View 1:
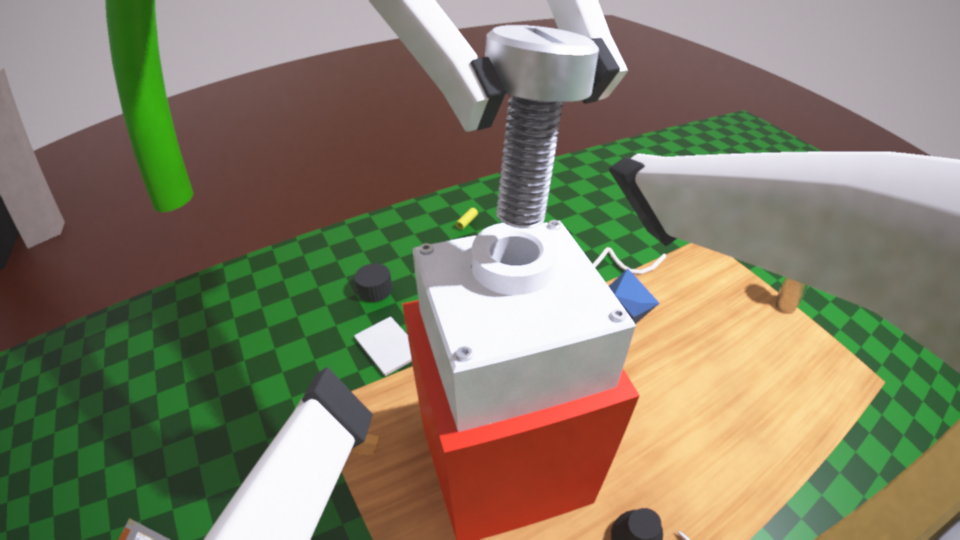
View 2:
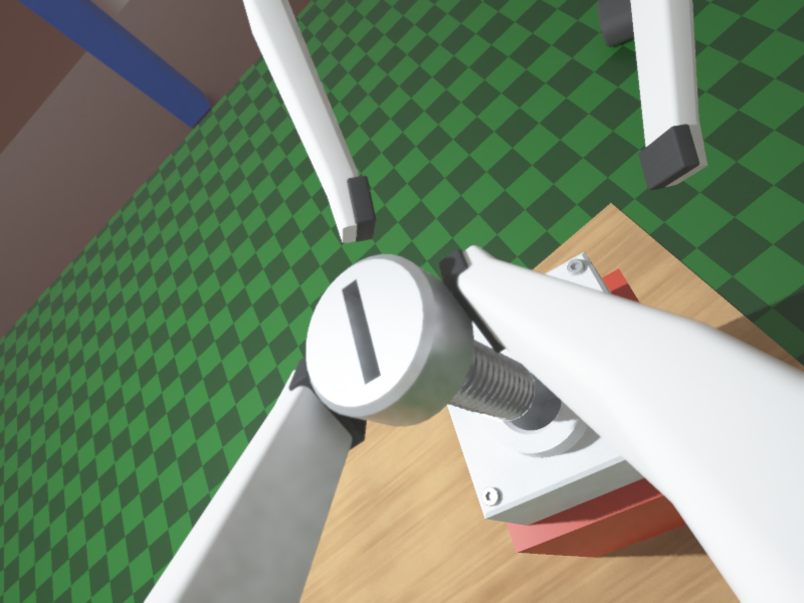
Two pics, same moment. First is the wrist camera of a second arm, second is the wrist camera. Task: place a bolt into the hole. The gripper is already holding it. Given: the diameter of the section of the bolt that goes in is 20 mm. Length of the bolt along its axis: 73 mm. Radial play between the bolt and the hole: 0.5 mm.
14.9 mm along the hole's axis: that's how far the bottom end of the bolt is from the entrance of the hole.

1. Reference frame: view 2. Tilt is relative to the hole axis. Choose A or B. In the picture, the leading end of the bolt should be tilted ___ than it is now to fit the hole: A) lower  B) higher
A
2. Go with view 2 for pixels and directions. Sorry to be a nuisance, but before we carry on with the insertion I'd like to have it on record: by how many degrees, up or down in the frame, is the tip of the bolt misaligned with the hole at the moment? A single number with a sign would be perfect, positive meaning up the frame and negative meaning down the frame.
+2°
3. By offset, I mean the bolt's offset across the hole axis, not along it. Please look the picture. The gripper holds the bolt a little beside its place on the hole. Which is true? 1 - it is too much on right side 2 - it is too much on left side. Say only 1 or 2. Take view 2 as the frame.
2
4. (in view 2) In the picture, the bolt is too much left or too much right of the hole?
Too much left
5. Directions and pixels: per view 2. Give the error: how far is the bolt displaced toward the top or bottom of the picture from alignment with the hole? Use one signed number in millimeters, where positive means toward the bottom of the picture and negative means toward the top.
+0.8 mm
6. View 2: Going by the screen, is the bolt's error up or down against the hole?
The error is down on the screen.
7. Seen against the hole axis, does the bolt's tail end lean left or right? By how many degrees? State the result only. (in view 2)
5 degrees left
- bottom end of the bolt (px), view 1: (520, 216)
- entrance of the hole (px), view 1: (514, 247)
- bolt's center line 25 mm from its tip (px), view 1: (527, 160)
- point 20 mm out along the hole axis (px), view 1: (516, 207)
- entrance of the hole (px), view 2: (529, 398)
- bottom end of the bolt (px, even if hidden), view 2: (508, 391)
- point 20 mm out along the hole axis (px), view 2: (506, 383)
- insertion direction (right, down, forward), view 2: [0.53, 0.37, 0.76]
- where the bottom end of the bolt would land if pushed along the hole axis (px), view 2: (525, 401)
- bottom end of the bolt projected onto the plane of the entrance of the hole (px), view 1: (518, 246)
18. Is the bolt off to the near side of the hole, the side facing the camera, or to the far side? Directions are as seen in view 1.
far
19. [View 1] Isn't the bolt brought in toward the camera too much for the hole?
No
